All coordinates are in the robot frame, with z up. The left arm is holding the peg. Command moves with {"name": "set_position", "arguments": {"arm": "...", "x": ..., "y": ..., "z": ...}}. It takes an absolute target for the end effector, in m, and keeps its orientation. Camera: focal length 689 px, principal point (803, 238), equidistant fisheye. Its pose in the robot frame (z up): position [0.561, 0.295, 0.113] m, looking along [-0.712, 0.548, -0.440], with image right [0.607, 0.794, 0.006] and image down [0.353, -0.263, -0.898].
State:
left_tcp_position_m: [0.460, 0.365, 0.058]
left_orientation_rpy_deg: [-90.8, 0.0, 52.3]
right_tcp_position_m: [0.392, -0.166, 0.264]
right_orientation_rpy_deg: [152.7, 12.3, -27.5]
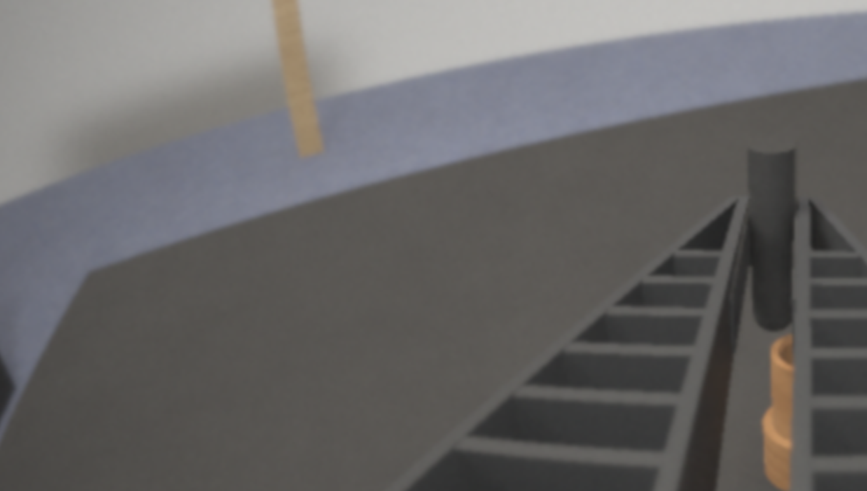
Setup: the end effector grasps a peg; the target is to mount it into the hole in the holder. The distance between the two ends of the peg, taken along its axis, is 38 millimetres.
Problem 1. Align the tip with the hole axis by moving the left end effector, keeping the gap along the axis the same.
{"name": "set_position", "arguments": {"arm": "left", "x": 0.466, "y": 0.369, "z": 0.058}}

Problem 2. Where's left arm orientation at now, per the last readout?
[-90.8, 0.0, 52.3]

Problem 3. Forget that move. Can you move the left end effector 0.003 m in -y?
{"name": "set_position", "arguments": {"arm": "left", "x": 0.460, "y": 0.362, "z": 0.058}}
